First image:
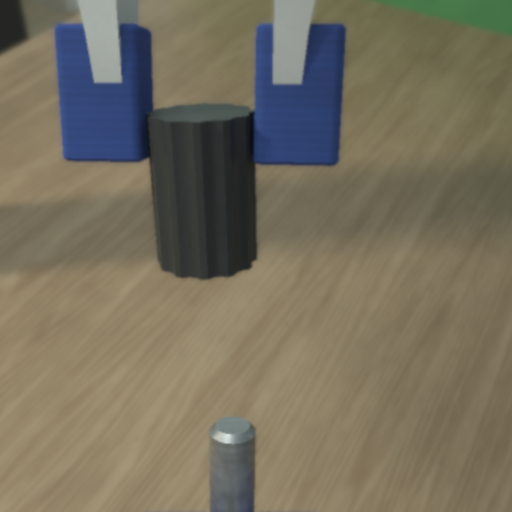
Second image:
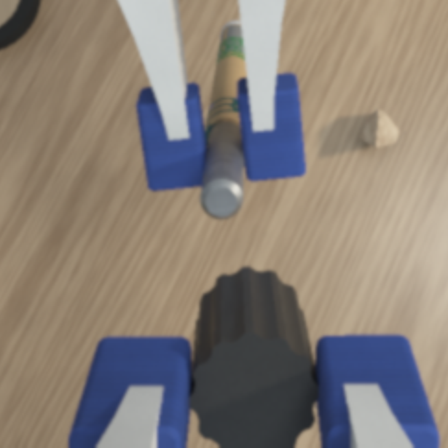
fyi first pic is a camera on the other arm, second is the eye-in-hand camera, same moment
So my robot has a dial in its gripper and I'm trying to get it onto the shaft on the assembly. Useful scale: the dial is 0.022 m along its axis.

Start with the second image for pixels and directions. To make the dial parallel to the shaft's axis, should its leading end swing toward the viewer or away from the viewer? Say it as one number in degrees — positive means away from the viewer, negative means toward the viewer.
-7
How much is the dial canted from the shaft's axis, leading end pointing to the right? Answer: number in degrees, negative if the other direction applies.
-1
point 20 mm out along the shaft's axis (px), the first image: x=233, y=298
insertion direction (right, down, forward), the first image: [-0.01, 0.95, 0.31]
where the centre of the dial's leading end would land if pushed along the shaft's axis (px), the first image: x=208, y=398
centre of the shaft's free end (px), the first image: x=232, y=425
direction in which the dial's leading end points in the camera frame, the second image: [-0.03, -0.05, 1.00]
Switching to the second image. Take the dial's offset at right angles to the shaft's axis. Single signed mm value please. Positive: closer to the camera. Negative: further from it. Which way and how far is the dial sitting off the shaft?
-7.5
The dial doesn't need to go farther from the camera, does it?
No, it doesn't.
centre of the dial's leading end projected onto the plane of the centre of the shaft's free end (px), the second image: x=250, y=246
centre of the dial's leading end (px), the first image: x=207, y=259
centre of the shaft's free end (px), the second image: x=221, y=201
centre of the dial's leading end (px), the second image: x=250, y=319
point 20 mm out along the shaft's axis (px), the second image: x=216, y=256
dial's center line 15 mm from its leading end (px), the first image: x=202, y=160
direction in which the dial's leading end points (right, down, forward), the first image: [0.03, 0.91, 0.41]
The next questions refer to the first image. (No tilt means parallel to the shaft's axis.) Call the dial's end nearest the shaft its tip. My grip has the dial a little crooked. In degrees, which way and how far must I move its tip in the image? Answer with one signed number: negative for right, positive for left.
2°
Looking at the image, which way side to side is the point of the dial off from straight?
Right
